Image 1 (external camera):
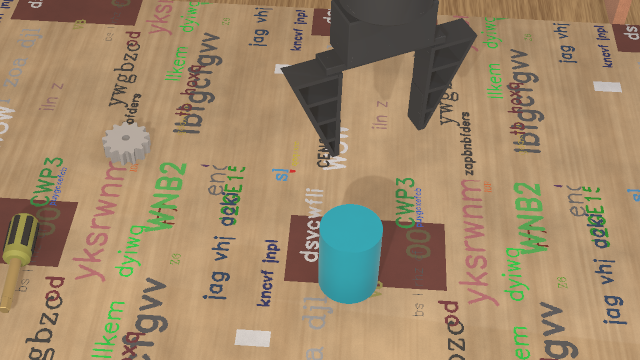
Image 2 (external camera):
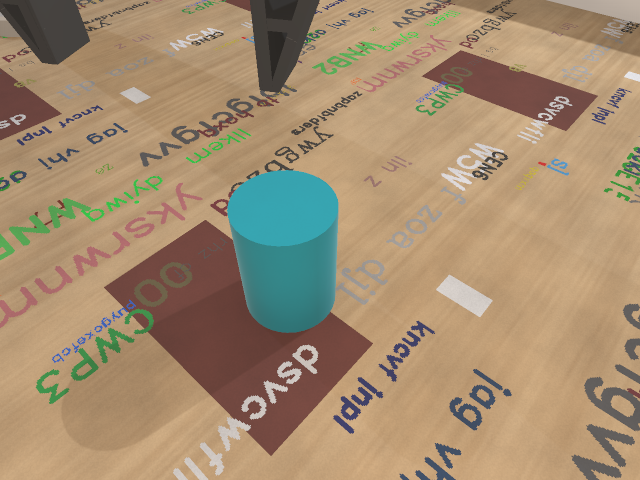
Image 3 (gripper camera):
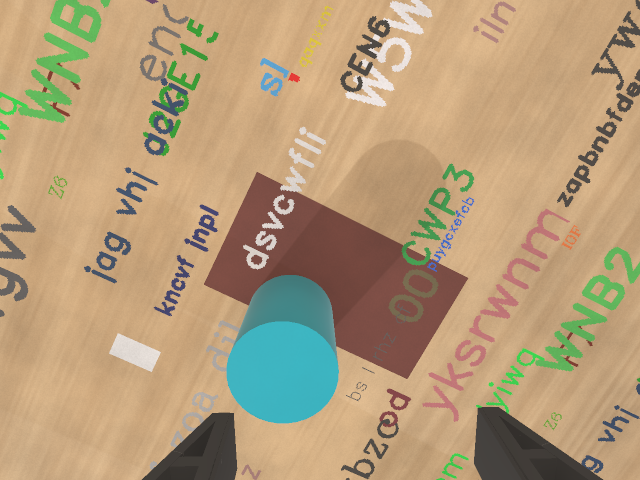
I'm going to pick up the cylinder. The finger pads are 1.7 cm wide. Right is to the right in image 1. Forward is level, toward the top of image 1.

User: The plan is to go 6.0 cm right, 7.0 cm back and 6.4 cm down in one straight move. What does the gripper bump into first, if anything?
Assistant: Nothing
